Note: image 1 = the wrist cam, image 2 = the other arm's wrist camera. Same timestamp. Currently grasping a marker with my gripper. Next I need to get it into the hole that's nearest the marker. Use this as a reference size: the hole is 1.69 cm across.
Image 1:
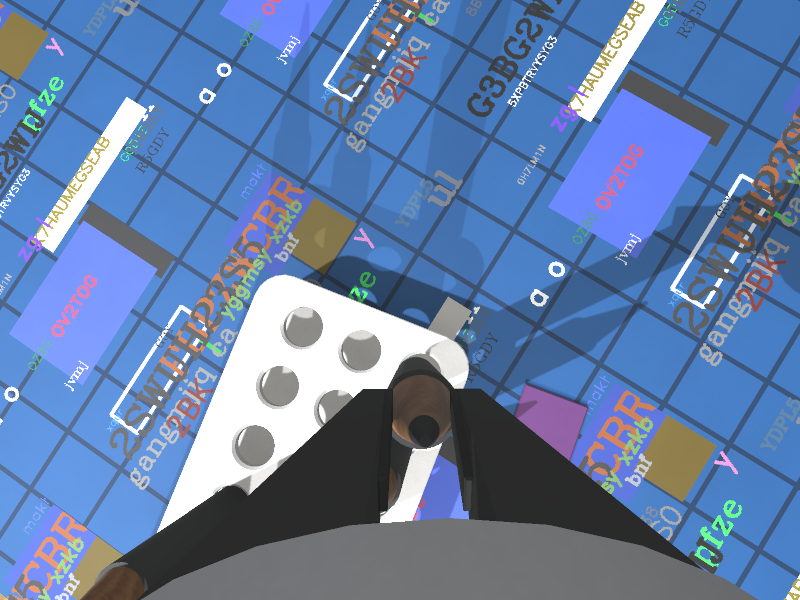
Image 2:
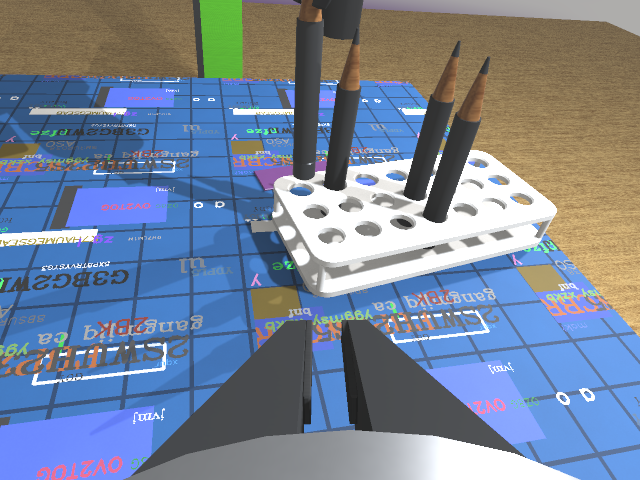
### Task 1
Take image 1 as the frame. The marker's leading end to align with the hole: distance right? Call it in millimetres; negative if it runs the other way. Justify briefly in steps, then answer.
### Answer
Leading end at (415, 376), hole at (420, 374)
Gap along the axis ≈ 11.6 mm
Pushed straight in, it lands at (417, 374)
Its miss has a component of 3.2 px left
Scale that way ≈ 2.45 px/mm
Offset = 3.2 / 2.45 = 1.3 mm
So: 1.3

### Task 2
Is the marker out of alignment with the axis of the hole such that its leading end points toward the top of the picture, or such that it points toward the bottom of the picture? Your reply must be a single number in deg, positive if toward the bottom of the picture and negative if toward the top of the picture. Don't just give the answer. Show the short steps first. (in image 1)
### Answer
Leading end at (415, 376)
50 mm back along its center line: (417, 387)
If it were straight, that would be at (407, 388)
The difference has a component of 0.7 px toward the top of the picture
At about 3.47 px/mm, that's 0.7 / 3.47 = 0.2 mm
Its back end leans asin(0.2 / 50) = 0° that way
So: 0

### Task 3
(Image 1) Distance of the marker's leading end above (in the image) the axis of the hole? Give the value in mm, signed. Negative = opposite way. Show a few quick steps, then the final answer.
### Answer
Leading end at (415, 376), hole at (420, 374)
Gap along the axis ≈ 11.6 mm
Pushed straight in, it lands at (417, 374)
Its miss has a component of 0.4 px toward the bottom of the picture
Scale that way ≈ 2.47 px/mm
Offset = 0.4 / 2.47 = 0.2 mm
So: -0.2
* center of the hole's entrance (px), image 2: (301, 188)
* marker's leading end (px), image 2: (303, 175)
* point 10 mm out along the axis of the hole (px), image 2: (302, 176)
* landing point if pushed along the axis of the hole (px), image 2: (302, 189)
